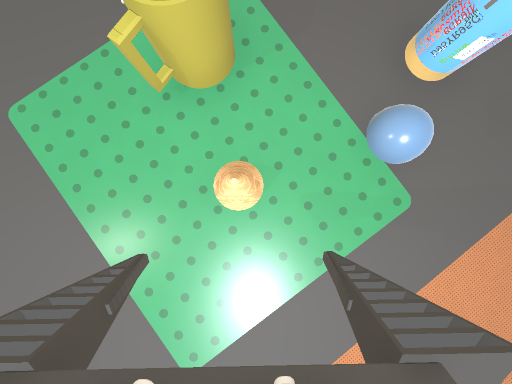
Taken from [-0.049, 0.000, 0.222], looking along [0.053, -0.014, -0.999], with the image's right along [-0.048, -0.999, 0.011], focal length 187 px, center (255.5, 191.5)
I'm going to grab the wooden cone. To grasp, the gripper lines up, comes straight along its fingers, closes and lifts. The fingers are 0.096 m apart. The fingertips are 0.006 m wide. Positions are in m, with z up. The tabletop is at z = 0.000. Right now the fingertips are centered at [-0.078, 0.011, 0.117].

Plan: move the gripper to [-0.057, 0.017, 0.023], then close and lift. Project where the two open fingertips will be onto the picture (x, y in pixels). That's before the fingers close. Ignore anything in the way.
[192, 210] and [283, 209]

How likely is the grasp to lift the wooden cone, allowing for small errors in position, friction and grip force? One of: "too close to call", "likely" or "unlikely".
unlikely

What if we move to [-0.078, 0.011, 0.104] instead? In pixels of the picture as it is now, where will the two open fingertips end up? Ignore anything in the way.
[160, 251] and [315, 249]

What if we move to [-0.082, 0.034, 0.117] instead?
[106, 266] and [282, 264]

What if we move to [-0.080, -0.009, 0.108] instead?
[190, 254] and [350, 252]

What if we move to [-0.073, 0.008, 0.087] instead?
[176, 236] and [310, 234]

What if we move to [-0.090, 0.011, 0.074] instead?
[180, 256] and [303, 254]

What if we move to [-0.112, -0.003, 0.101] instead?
[187, 303] and [340, 300]

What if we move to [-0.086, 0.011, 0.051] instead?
[190, 244] and [296, 242]

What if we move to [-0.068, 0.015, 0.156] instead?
[73, 259] and [350, 255]
